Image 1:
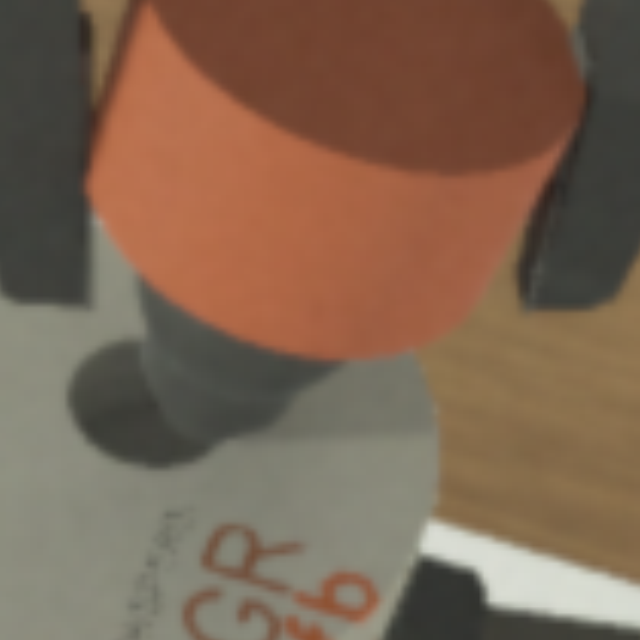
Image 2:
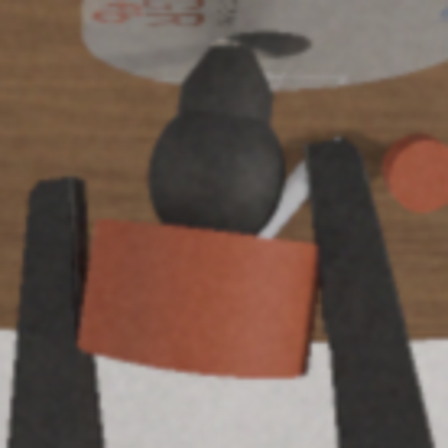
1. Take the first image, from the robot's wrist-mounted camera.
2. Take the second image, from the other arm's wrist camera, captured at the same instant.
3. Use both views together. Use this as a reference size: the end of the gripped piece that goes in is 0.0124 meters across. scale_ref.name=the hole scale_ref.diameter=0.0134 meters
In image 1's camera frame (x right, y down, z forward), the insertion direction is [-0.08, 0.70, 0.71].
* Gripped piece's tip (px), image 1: (200, 412)
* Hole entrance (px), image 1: (151, 400)
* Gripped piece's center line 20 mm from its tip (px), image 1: (274, 238)
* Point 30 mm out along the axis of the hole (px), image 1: (198, 117)
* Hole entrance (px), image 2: (262, 46)
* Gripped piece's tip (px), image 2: (232, 50)
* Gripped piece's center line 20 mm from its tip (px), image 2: (213, 200)
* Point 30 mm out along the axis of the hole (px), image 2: (266, 274)
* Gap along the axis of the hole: 1 mm
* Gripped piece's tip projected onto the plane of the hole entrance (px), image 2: (232, 46)
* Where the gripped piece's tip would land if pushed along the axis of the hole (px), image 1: (199, 417)
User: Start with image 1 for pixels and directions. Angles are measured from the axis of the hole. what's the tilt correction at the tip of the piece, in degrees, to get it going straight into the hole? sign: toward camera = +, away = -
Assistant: -2°
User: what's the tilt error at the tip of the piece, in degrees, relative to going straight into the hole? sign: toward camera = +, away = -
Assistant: +2°
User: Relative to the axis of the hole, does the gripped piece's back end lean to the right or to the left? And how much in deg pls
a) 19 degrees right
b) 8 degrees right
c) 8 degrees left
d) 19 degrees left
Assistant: b
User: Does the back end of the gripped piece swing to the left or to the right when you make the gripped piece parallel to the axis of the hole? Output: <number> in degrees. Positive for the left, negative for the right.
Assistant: 8
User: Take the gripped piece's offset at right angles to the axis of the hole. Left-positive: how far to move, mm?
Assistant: 4 mm
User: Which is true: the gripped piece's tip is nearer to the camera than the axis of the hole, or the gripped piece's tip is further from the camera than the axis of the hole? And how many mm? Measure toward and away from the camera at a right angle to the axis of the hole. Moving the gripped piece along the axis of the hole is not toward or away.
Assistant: 1 mm nearer
